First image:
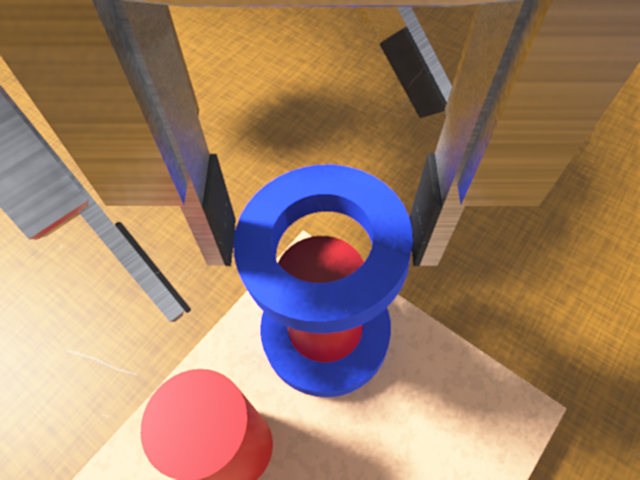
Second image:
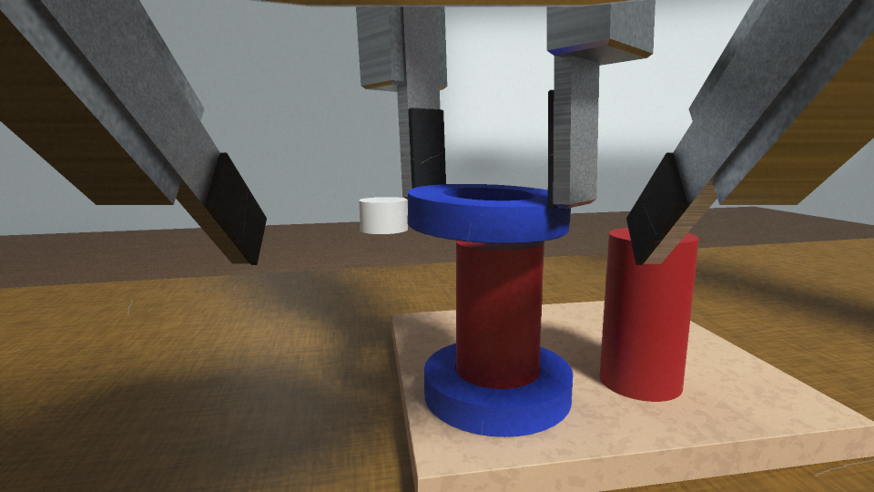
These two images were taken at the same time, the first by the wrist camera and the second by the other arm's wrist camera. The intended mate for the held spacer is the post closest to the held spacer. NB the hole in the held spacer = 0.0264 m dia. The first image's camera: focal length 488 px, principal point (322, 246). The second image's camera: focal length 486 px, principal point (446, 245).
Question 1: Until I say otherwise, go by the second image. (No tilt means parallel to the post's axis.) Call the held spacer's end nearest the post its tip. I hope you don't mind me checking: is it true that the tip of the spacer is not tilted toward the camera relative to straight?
Yes

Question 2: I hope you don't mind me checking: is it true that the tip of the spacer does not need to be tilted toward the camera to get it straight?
No

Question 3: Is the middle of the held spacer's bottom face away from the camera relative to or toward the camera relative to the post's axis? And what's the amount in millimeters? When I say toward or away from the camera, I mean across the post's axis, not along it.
2.7 mm toward

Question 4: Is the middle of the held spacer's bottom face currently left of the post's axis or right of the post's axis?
Left

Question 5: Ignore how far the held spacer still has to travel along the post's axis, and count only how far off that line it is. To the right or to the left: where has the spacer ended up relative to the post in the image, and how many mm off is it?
To the left, 3.7 mm

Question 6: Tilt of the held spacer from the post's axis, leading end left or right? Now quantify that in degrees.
2° left

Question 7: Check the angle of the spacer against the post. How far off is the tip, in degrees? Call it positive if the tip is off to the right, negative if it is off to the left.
-2°

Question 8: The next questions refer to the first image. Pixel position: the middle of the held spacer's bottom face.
(324, 252)

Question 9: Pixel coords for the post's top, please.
(320, 275)

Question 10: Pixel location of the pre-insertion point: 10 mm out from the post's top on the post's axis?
(318, 259)

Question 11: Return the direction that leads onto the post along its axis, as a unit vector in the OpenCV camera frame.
[0.04, 0.48, 0.88]

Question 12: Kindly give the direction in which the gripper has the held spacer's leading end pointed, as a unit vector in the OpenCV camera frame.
[0.09, 0.48, 0.87]

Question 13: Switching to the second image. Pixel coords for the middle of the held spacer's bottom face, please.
(487, 224)

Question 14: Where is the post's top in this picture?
(499, 241)

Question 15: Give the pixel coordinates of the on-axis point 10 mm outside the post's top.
(500, 207)

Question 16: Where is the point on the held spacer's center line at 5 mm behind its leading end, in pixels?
(488, 207)

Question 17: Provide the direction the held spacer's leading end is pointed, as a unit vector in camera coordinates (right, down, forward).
[-0.03, 0.97, 0.24]

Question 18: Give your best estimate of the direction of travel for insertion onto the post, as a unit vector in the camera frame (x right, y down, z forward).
[0.01, 0.98, 0.21]

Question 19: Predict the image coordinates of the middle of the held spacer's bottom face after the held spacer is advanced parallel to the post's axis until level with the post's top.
(487, 242)

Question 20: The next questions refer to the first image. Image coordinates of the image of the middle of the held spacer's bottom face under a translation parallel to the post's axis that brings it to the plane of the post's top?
(325, 261)

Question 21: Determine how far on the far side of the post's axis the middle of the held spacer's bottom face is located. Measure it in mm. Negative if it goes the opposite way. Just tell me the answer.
+4.3

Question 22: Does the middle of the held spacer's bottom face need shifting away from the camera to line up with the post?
No
